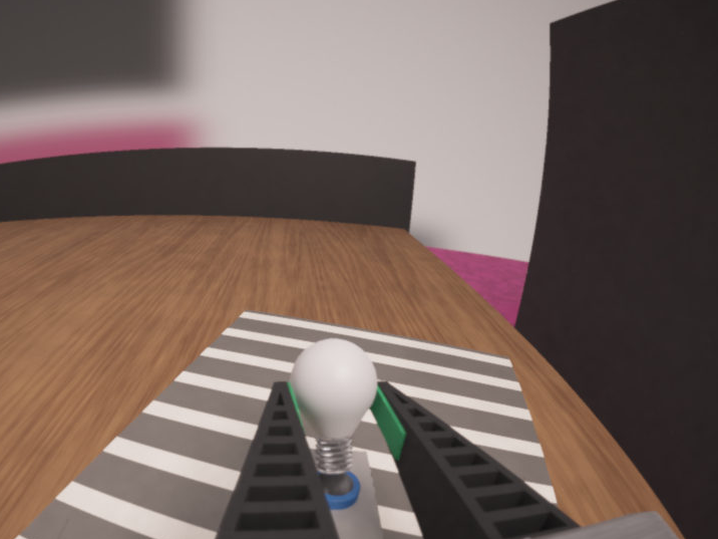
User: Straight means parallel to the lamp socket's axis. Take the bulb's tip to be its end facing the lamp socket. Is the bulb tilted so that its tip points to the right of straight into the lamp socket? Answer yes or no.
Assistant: yes
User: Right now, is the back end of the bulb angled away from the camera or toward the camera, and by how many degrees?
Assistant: Away from the camera, 17 degrees
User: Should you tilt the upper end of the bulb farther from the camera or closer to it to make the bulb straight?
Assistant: closer
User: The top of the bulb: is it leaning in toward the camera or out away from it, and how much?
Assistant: Out away from the camera, 17 degrees
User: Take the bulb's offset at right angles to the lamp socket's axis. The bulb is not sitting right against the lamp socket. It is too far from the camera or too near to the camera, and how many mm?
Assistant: Too near to the camera, by 3.1 mm.
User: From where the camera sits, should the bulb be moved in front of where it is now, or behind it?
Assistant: behind
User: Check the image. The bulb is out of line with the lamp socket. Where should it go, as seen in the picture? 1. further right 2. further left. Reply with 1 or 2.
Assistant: 1
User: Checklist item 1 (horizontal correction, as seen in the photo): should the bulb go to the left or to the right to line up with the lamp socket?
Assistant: Right
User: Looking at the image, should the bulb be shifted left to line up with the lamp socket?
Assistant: No
